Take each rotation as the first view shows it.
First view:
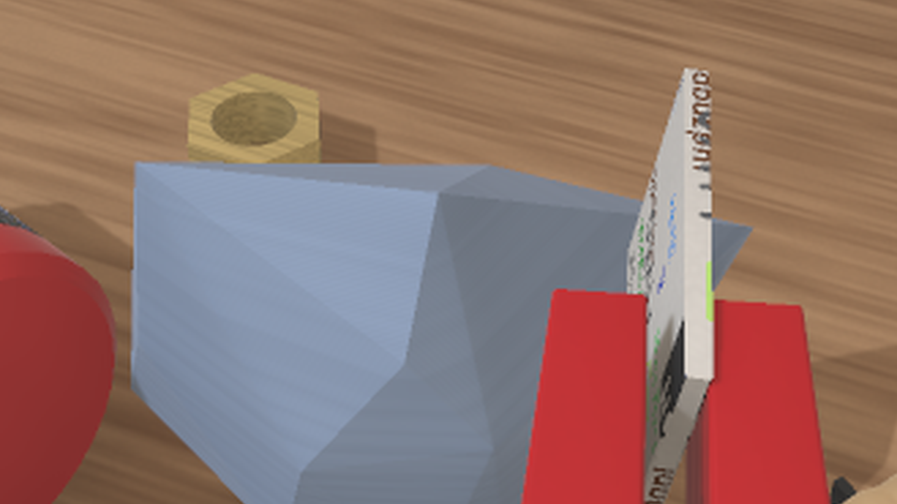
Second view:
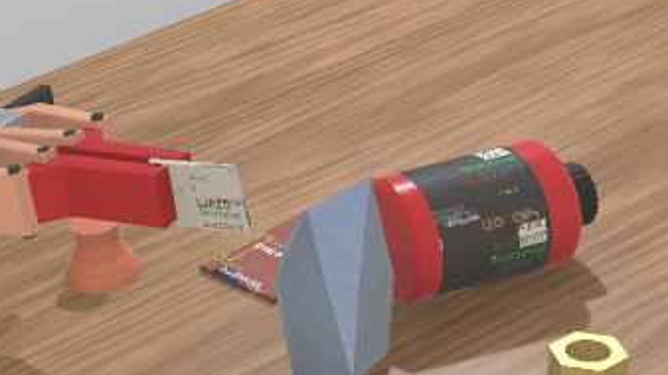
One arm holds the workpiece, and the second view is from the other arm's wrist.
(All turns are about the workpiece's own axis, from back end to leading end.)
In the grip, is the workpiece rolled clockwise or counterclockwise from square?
clockwise
